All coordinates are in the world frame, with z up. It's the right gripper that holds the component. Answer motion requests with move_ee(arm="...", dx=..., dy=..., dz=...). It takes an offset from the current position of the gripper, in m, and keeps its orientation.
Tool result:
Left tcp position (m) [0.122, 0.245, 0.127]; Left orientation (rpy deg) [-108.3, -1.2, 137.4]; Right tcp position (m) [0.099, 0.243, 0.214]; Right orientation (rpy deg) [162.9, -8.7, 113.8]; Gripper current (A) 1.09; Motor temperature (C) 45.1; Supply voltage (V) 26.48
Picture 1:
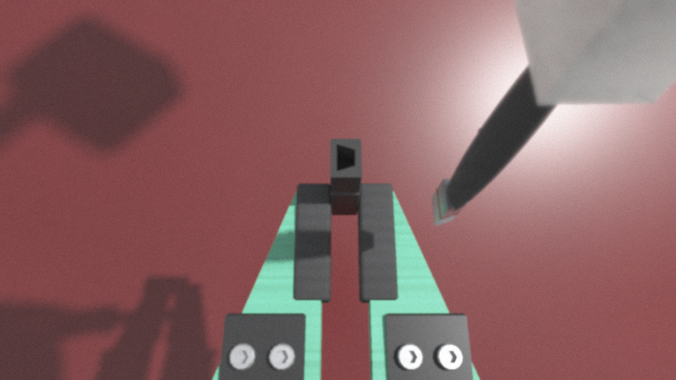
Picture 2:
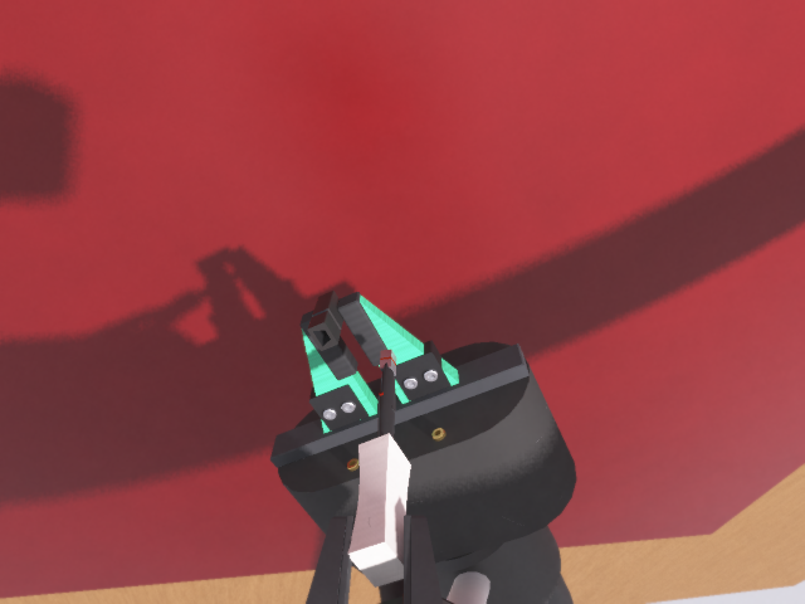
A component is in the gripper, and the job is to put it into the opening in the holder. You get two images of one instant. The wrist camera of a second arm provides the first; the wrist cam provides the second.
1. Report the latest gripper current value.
1.09 A
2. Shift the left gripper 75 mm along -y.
move_ee(arm="left", dx=0.000, dy=-0.075, dz=0.000)
